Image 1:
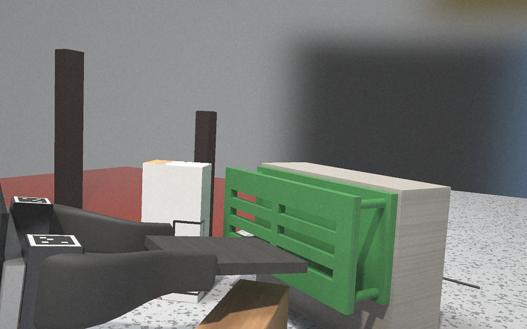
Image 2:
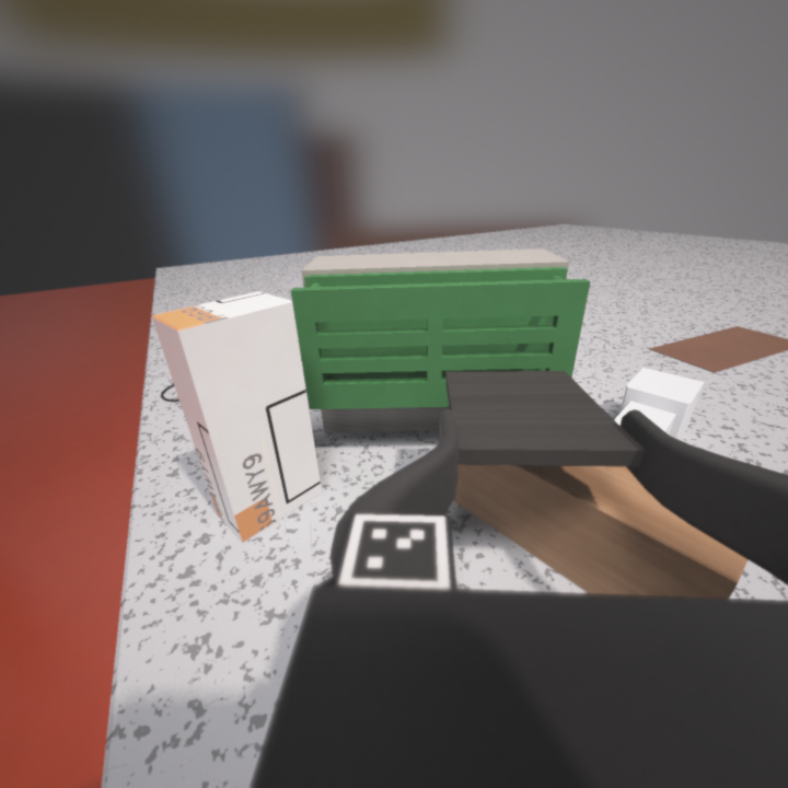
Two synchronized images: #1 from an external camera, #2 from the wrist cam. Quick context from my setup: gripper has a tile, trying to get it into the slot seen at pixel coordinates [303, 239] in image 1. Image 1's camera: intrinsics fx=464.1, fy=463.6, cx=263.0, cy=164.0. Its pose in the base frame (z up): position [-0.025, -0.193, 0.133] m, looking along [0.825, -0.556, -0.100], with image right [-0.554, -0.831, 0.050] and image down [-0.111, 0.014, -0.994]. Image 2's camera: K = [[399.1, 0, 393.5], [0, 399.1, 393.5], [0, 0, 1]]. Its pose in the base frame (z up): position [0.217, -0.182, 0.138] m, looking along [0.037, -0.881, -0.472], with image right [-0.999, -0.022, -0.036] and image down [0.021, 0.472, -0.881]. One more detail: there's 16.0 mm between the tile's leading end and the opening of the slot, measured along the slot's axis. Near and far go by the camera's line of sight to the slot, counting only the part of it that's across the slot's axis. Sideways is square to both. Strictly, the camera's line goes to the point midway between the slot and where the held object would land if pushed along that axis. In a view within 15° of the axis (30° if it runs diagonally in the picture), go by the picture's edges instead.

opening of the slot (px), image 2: [497, 350]
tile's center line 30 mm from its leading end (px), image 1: [232, 253]
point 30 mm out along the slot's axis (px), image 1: [259, 245]
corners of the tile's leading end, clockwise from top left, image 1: [257, 237], [308, 262], [307, 273], [256, 246]

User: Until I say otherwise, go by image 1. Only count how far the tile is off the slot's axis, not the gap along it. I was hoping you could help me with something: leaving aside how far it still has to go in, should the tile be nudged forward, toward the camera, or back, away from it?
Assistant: forward

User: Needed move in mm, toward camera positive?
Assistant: 1.9 mm

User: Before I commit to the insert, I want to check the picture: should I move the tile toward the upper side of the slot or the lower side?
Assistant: Move it toward the upper side in the picture.

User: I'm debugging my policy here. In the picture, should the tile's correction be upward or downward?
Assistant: Upward

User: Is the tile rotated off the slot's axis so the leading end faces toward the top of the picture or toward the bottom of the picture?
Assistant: down

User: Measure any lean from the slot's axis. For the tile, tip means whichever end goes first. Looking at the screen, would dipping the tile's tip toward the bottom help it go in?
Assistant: No
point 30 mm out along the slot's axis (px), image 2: [512, 378]
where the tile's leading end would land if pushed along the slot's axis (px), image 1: [303, 250]
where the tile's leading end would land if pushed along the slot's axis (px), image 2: [496, 362]
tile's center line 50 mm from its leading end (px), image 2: [532, 428]

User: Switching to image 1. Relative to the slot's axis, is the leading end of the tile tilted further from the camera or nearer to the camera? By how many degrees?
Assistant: 0 degrees

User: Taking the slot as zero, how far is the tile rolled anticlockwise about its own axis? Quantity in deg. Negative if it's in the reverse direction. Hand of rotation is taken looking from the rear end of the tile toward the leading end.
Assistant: 0
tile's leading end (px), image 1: [280, 253]
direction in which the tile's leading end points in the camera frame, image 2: [0.07, -0.37, 0.93]
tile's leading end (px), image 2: [504, 377]
